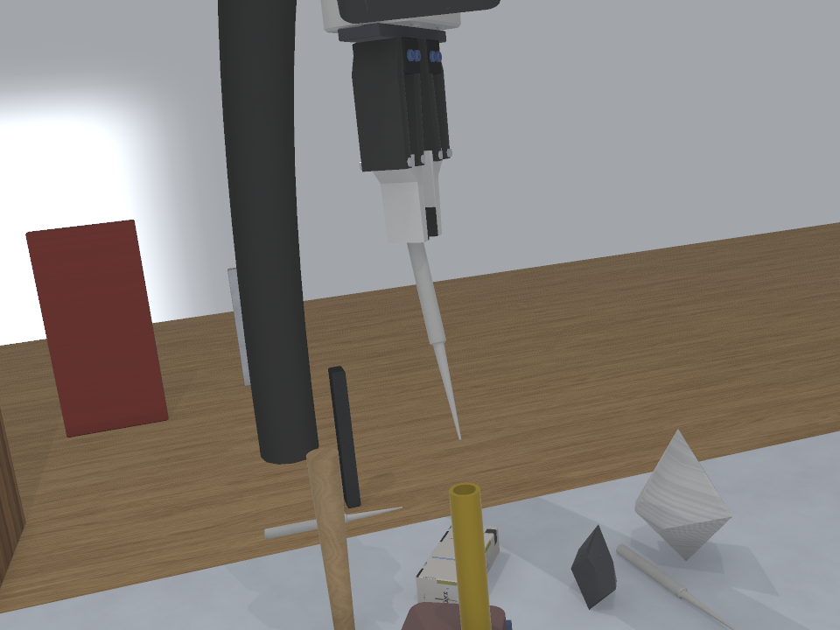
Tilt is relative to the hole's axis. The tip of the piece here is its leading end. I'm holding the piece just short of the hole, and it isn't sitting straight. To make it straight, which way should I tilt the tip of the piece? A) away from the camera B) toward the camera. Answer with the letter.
A

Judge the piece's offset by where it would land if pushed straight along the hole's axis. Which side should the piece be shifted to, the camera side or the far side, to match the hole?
The camera side, 5.6 mm.

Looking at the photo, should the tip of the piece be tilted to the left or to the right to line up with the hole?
To the left.

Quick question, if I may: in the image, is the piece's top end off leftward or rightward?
It is off 8° leftward.

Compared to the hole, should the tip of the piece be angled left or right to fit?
Left.
